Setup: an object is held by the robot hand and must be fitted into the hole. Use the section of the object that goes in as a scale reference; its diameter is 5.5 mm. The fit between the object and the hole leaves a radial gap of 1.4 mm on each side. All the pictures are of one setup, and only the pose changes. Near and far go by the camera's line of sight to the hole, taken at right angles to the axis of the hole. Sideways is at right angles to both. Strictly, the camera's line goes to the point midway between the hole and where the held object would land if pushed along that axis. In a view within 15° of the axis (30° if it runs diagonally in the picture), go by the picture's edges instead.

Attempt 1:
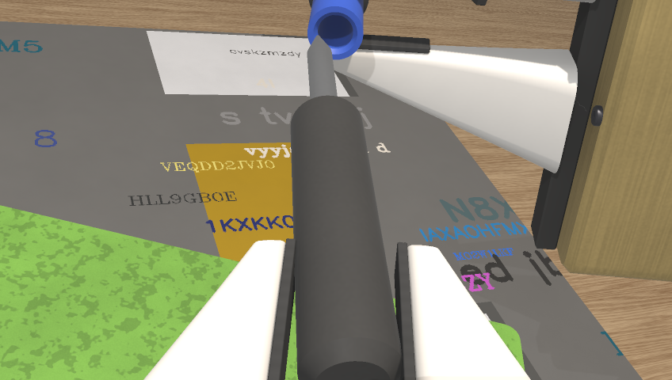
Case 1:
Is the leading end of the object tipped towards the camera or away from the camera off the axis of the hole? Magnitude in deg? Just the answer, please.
Towards, 5°
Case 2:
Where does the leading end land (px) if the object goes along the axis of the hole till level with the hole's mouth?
[318, 30]

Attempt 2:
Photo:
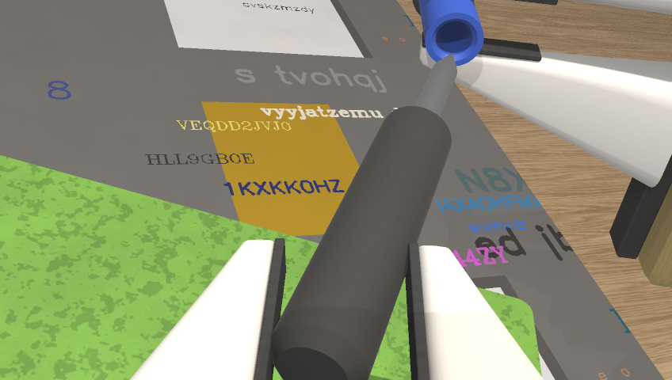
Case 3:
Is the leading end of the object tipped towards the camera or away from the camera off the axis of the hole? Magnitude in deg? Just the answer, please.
Away, 5°
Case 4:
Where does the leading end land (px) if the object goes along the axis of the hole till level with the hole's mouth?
[451, 54]

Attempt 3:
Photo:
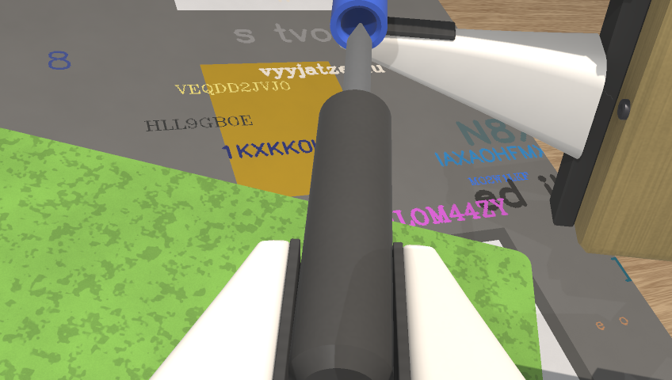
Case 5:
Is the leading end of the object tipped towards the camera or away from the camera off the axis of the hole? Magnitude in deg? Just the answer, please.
0°
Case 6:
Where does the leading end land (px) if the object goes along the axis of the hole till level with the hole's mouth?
[360, 23]

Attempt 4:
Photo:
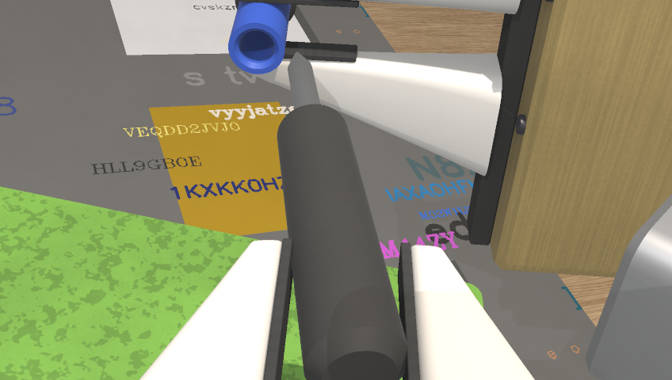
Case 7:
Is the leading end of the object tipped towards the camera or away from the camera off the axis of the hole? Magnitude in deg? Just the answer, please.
Away, 3°
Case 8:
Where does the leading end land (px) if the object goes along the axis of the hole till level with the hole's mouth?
[297, 52]

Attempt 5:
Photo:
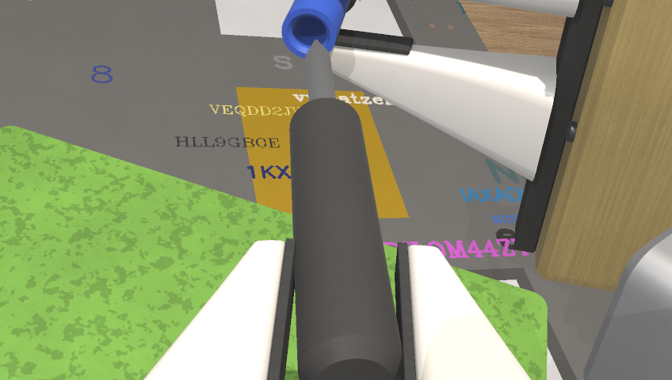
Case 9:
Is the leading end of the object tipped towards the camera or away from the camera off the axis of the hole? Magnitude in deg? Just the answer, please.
Away, 5°
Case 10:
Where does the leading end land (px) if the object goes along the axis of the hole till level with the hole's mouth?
[319, 32]

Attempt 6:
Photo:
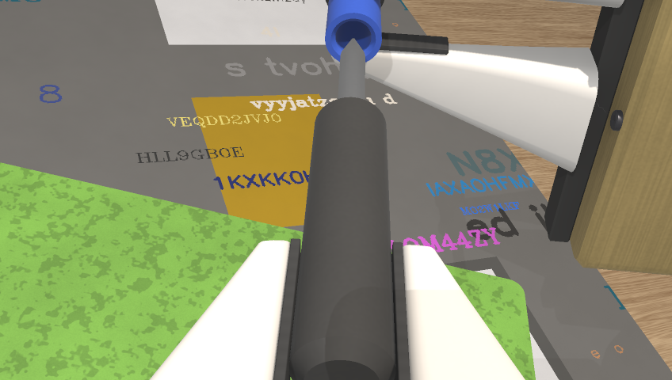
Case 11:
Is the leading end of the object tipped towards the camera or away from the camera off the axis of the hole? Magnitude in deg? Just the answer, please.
0°
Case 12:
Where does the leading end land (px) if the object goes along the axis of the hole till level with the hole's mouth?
[353, 39]

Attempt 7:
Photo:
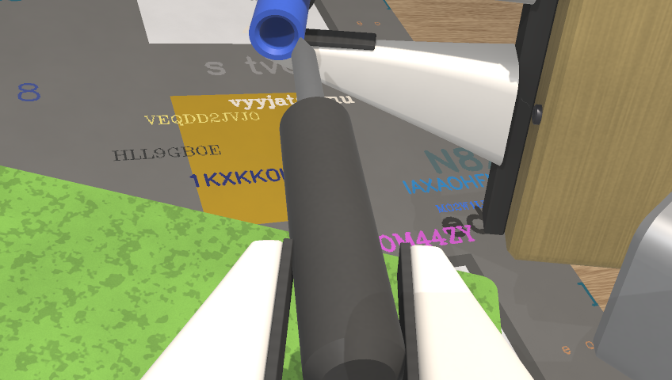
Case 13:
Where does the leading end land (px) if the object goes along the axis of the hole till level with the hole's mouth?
[302, 30]

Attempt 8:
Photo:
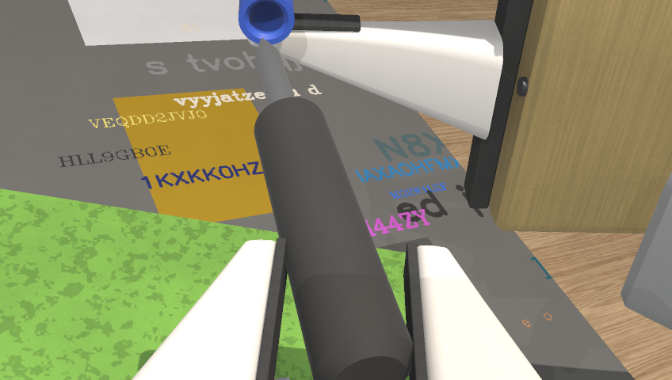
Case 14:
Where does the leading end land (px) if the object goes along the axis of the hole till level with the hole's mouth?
[262, 25]
